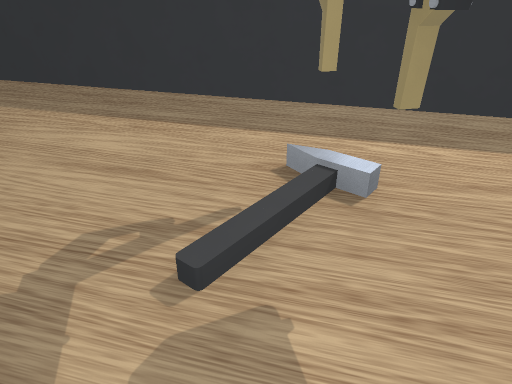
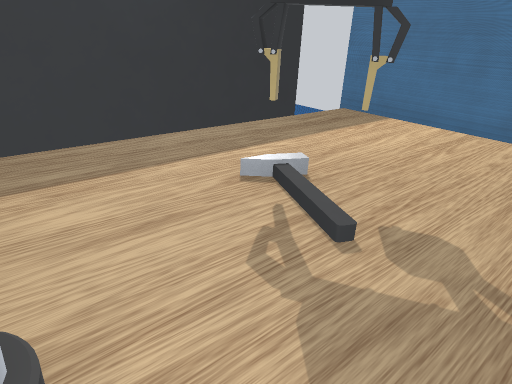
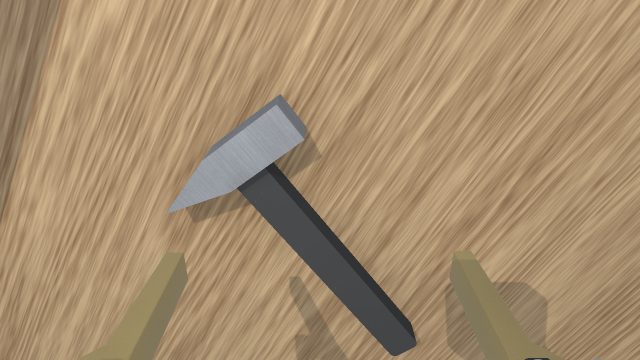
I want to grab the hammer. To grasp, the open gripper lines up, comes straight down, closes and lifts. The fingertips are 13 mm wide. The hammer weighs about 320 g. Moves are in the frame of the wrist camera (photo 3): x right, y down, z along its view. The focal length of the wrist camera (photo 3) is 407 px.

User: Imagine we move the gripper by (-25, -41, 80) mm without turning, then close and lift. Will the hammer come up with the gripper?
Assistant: Yes

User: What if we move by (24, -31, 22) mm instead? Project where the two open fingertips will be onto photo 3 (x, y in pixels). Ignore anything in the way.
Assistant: (259, 184) and (490, 183)

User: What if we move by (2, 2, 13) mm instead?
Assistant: (201, 266) and (446, 264)
